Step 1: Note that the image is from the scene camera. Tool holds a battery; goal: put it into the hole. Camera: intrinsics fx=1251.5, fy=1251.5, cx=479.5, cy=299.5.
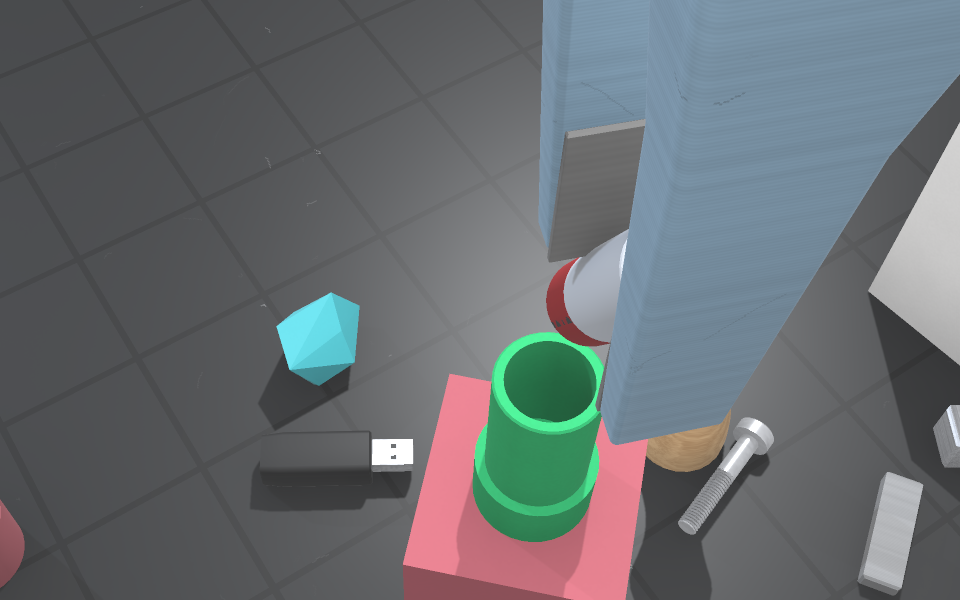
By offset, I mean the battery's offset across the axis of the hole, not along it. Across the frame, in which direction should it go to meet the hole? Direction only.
left
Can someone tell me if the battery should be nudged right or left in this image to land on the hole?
It should be nudged left.
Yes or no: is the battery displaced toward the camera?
No
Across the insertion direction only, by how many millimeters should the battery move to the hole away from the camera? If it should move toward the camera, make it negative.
-1.3 mm
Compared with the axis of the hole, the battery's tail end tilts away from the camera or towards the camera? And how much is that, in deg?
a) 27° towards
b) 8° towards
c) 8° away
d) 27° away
a
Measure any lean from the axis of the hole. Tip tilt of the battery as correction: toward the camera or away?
As correction, the tip should be tilted 27° toward the camera.
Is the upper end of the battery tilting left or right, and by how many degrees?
Right, 11 degrees
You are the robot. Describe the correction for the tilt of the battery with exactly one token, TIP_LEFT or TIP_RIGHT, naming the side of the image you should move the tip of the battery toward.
TIP_RIGHT
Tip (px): (589, 302)
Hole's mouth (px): (550, 381)
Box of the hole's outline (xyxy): [503, 341, 596, 422]
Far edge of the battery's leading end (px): (601, 259)
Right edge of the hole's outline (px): (596, 389)
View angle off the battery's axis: 13°
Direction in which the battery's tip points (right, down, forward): [-0.13, 0.08, 0.99]
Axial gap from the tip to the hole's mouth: 25.2 mm
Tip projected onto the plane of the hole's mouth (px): (574, 378)
